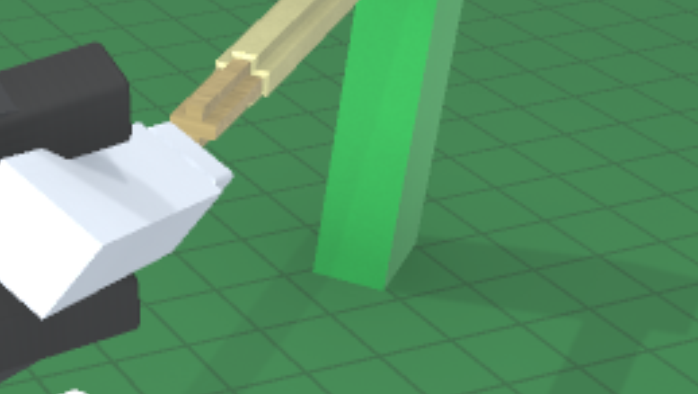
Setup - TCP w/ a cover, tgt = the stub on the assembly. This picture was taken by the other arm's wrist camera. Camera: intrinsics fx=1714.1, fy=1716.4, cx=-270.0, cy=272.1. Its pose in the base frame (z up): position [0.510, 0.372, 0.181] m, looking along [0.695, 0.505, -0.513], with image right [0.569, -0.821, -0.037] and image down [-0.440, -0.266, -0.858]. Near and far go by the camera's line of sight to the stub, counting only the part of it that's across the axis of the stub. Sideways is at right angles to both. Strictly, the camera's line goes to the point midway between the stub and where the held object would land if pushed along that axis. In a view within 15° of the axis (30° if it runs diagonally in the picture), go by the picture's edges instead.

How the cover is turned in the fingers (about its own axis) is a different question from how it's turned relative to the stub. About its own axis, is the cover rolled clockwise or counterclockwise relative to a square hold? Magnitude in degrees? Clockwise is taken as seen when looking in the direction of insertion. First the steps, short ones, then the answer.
Across its leading end, its midline runs from (141, 152) to (208, 207)
Square in the fingers, that would run from (132, 172) to (217, 187)
So it's rolled about 30° clockwise
So: clockwise, 30°
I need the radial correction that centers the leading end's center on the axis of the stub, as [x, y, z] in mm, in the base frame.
[0.0, 5.3, -2.4]
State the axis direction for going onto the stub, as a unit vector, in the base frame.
[1.00, 0.00, 0.00]
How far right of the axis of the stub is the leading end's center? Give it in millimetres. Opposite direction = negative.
3.1
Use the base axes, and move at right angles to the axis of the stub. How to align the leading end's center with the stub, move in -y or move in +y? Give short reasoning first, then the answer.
Move right ≈ -3.1 mm, along [0.00, -0.83, -0.55]
Move away from the camera ≈ 4.9 mm, along [0.00, 0.55, -0.83]
y: -3.1 × -0.83 + 4.9 × 0.55 = 5.3 mm
So: +y
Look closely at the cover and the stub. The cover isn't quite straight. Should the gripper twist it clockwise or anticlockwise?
anticlockwise
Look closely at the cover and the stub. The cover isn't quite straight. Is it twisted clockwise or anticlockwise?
clockwise
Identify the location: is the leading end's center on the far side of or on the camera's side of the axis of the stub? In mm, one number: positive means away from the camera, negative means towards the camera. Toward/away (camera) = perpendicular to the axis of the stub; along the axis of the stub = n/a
-4.9
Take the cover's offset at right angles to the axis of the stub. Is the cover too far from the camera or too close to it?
Too close to the camera, by 4.9 mm.
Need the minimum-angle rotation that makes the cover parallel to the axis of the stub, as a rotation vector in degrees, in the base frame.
[0, -19, -4]
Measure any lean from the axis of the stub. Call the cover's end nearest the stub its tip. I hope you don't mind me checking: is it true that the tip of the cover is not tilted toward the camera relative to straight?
Yes
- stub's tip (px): (192, 127)
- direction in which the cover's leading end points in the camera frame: [0.49, -0.15, 0.86]
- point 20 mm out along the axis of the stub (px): (132, 187)
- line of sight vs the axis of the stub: 32°
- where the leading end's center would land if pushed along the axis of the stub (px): (232, 120)
